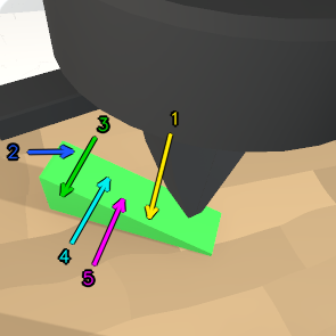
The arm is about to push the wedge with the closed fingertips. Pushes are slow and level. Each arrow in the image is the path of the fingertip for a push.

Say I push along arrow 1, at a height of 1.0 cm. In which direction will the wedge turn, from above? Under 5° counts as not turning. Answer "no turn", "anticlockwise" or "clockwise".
clockwise
